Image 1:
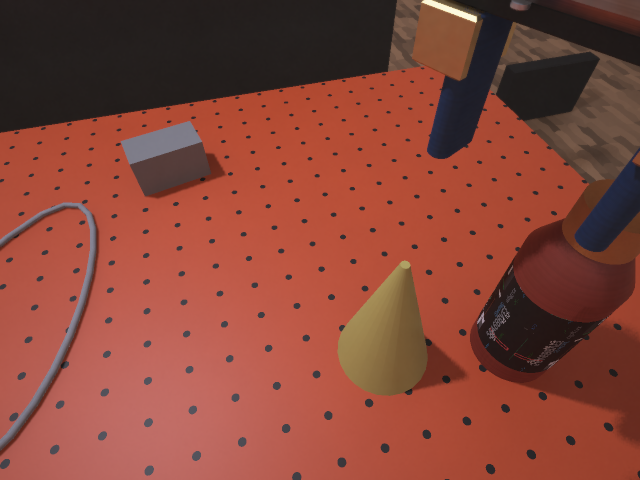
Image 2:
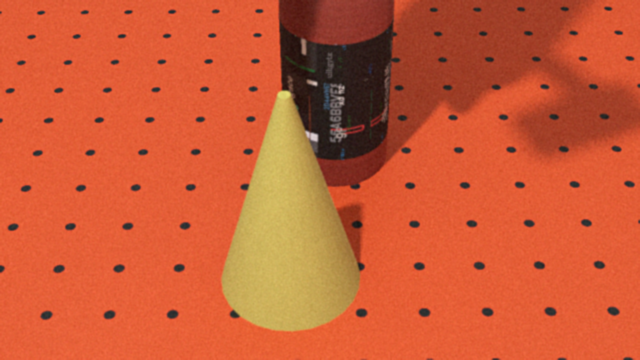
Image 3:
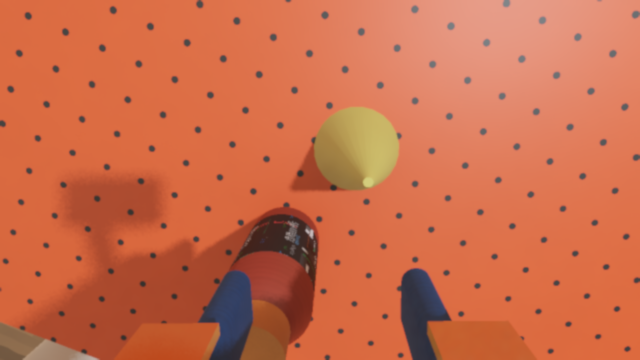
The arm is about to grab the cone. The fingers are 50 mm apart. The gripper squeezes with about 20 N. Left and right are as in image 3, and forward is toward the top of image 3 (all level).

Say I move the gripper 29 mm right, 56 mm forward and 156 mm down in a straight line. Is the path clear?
No.
